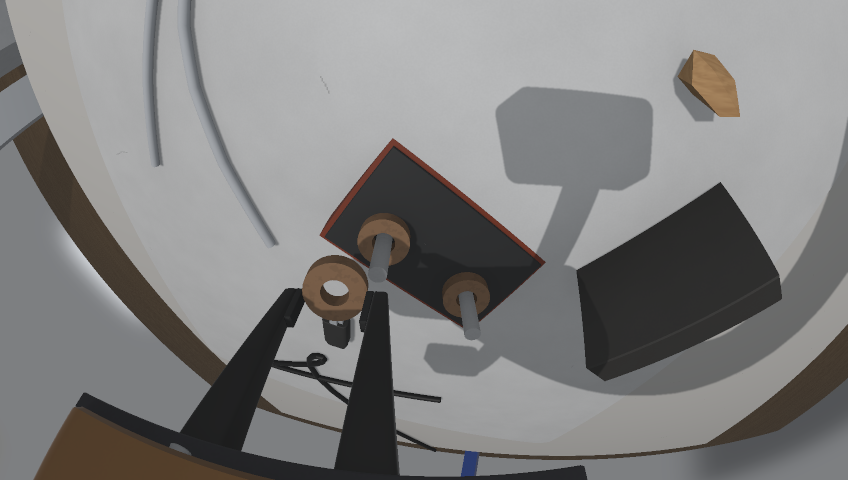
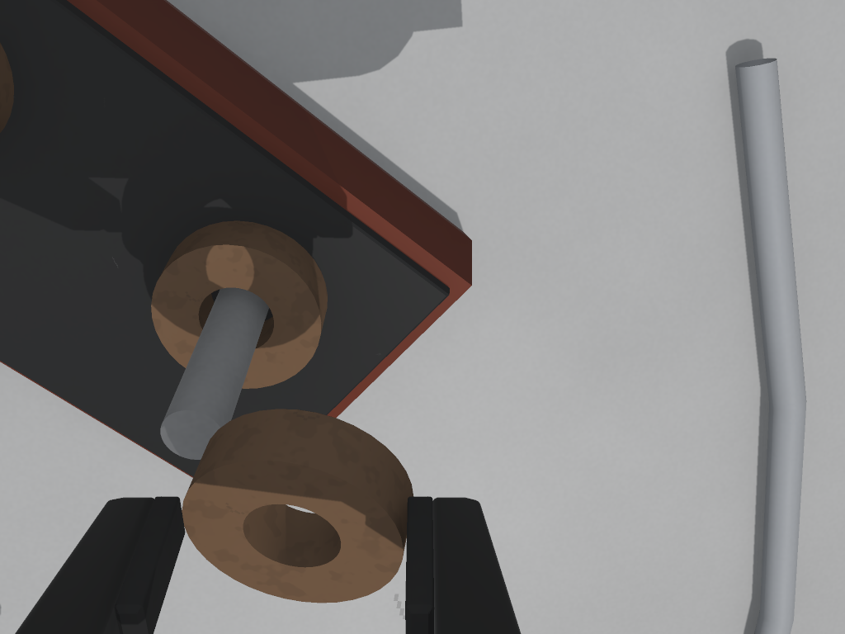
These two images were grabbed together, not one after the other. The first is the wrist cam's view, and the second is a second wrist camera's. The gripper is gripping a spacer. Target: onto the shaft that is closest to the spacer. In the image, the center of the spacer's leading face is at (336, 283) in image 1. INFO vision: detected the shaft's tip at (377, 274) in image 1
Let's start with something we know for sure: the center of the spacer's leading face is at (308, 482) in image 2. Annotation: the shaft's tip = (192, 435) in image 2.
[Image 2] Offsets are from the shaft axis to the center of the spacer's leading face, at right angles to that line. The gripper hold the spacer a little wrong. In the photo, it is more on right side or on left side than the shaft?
Right side

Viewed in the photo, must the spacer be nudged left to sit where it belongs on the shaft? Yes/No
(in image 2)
Yes
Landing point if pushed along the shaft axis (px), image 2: (316, 442)
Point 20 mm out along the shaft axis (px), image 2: (137, 577)
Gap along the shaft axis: 6 mm
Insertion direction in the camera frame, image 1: [-0.01, -0.47, 0.88]

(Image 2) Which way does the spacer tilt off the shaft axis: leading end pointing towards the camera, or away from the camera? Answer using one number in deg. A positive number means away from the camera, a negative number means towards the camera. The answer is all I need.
-9

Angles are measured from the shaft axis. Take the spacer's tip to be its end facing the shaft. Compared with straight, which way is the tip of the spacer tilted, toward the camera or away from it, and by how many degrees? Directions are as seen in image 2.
Toward the camera, 9°
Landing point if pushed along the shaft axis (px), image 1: (340, 273)
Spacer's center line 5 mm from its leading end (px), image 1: (335, 290)
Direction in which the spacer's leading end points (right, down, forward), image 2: [0.15, -0.64, 0.76]
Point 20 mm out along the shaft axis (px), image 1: (370, 311)
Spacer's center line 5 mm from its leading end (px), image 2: (296, 522)

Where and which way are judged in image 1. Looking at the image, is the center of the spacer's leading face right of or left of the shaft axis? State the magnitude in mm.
Left, 13 mm

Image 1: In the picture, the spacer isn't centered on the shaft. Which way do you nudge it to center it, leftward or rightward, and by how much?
Rightward, 13 mm
